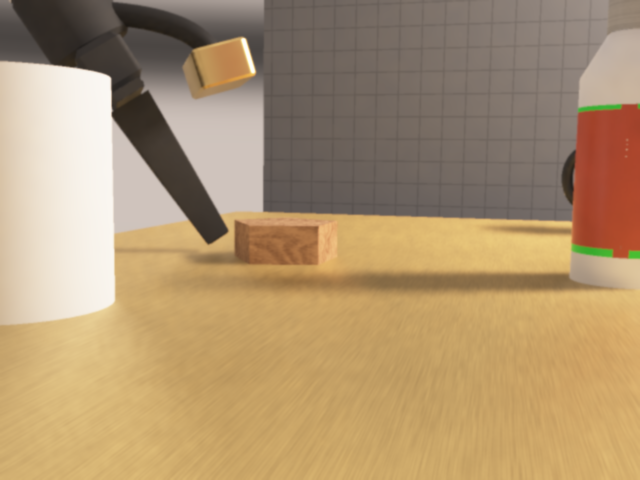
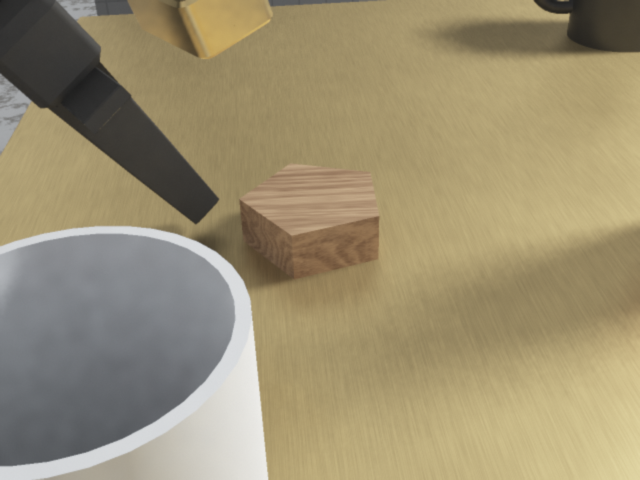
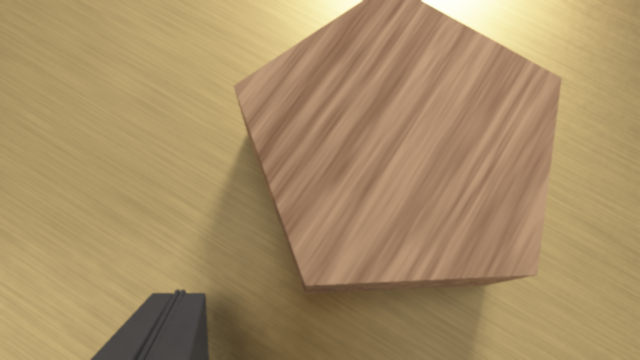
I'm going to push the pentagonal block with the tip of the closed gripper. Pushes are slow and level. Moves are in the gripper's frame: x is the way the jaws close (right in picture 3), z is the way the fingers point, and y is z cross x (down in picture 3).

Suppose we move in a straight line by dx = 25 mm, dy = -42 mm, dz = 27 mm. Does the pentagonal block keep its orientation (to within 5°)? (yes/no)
no

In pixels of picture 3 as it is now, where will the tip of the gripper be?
[311, 98]

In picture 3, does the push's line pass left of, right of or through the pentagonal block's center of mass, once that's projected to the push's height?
Left of it

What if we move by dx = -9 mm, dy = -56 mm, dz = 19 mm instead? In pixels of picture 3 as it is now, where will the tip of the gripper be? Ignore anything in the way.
[143, 25]

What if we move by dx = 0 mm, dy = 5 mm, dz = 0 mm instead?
[185, 349]

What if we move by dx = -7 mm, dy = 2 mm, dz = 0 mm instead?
[146, 336]

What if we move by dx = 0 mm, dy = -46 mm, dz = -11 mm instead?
[144, 91]
